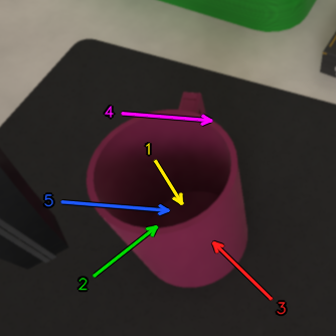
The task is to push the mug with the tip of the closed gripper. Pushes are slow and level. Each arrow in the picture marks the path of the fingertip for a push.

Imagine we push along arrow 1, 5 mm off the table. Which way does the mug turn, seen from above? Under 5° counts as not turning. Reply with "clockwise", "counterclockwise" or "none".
none

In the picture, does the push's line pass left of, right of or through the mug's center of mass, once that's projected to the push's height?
Through it

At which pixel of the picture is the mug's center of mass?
[186, 203]

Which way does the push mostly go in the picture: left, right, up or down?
down

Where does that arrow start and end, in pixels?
From [155, 161] to [181, 203]
